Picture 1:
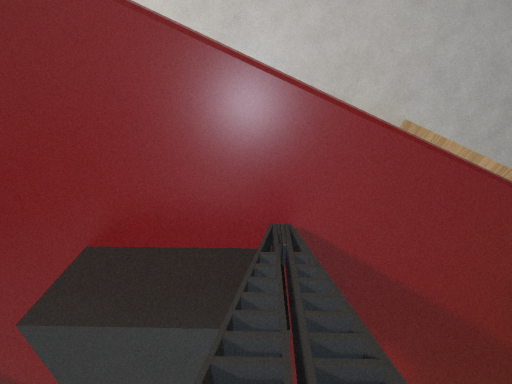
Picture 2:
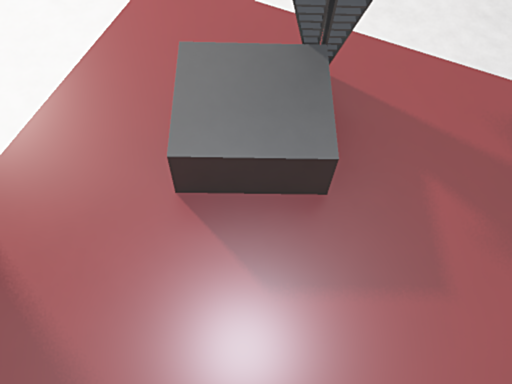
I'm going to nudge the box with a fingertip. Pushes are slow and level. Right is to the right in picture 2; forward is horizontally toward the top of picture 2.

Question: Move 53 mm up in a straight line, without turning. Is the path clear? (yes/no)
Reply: yes
